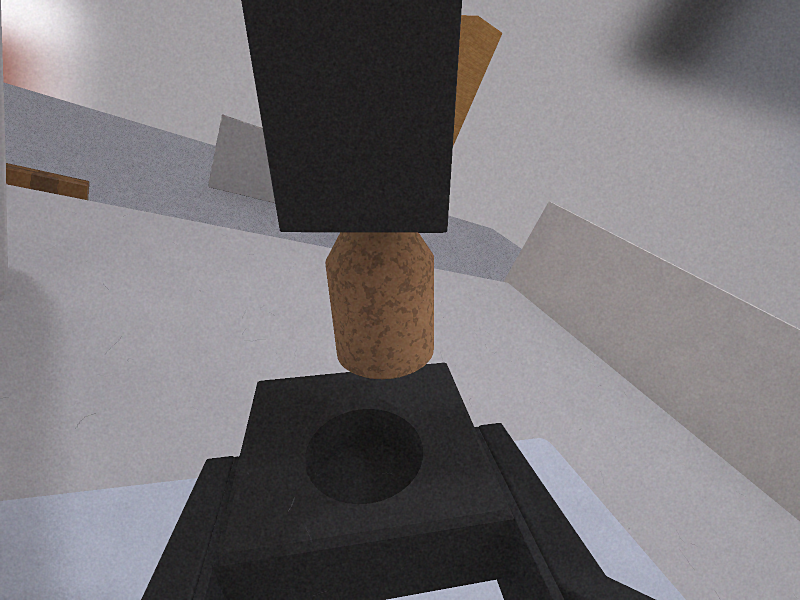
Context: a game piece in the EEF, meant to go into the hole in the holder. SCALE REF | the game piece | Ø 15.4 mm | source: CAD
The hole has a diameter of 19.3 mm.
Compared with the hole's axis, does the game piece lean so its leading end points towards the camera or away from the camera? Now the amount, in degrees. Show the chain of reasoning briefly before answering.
If it were straight, the game piece would be seen about 55° from end-on
It's seen about 56° from end-on
Its rear end leans 56 - 55 = 1° away from the camera, so its leading end points towards the camera
Answer: 1 degree towards
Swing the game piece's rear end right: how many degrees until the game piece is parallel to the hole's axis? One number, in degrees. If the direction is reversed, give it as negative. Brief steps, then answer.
Leading end at (385, 351)
10 mm back along its center line: (382, 294)
If it were straight, that would be at (384, 295)
The difference has a component of 2.3 px left
At about 6.74 px/mm, that's 2.3 / 6.74 = 0.3 mm
Its rear end leans asin(0.3 / 10) = 2° that way, so its leading end points right
Answer: 2
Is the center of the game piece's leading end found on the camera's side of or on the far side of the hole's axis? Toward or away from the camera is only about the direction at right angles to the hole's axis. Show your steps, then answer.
Leading end at (385, 351), hole at (364, 450)
Gap along the axis ≈ 15.6 mm
Pushed straight in, it lands at (387, 423)
Its miss has a component of 25.6 px away from the camera
Scale that way ≈ 4.47 px/mm
Offset = 25.6 / 4.47 = 5.7 mm
Answer: Far side
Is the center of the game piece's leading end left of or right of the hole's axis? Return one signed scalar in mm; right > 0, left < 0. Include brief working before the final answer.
Leading end at (385, 351), hole at (364, 450)
Gap along the axis ≈ 15.6 mm
Pushed straight in, it lands at (387, 423)
Its miss has a component of 23.4 px right
Scale that way ≈ 5.85 px/mm
Offset = 23.4 / 5.85 = 4.0 mm
Answer: 4.0
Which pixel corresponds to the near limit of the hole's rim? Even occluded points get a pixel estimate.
(364, 503)
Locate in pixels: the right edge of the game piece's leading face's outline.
(430, 347)
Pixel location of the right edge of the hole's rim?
(422, 446)
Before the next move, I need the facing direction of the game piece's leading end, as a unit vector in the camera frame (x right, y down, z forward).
[0.04, 0.90, 0.44]
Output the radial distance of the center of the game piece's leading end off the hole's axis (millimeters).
7.0
